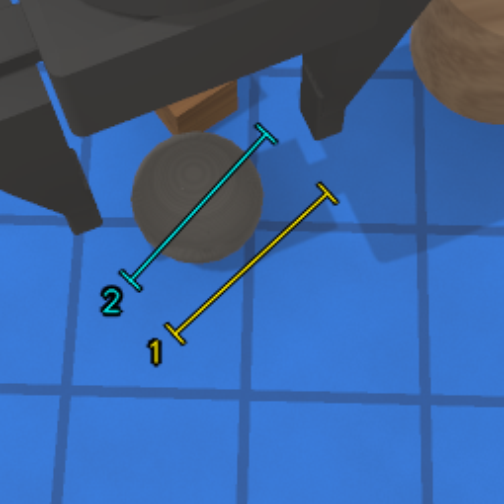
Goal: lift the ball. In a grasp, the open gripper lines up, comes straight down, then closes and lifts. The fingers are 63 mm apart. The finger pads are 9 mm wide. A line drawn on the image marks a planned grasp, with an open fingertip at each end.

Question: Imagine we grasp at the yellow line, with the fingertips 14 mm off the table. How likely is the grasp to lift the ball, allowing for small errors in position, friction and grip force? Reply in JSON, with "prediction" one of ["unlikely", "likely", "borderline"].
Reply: {"prediction": "unlikely"}
